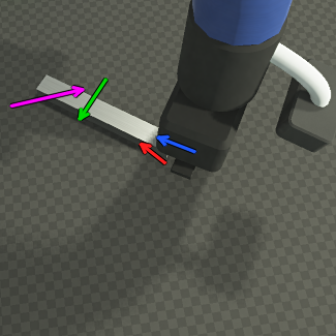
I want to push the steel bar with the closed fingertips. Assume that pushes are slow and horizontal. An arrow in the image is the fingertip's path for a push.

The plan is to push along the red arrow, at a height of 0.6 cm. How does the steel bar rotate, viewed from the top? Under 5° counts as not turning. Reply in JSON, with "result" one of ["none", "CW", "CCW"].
{"result": "none"}
